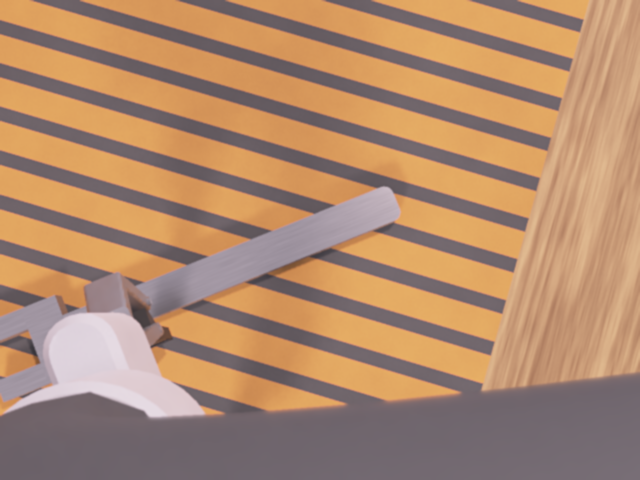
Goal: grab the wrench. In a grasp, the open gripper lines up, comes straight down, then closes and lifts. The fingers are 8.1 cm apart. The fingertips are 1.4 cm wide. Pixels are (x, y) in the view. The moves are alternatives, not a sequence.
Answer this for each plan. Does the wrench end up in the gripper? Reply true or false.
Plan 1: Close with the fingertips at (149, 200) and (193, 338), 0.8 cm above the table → true
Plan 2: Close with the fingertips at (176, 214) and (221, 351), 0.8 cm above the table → true
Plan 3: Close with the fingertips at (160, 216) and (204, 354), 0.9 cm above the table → true
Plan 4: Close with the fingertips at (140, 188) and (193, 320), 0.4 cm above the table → true
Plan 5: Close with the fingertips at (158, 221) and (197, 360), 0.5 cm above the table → true
